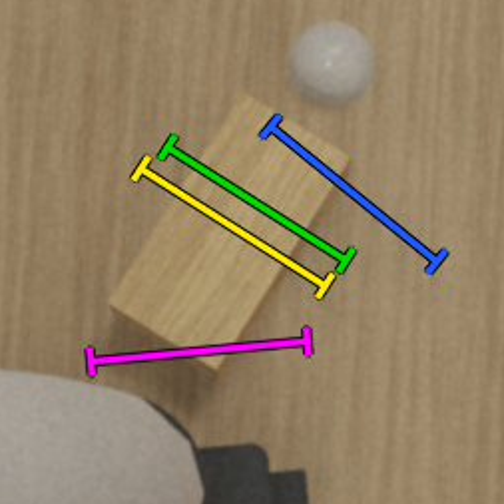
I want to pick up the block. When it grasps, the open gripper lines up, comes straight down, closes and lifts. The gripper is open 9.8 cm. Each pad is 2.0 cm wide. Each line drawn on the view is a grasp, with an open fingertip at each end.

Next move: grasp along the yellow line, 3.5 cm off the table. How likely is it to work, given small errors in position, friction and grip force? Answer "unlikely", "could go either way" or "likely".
likely
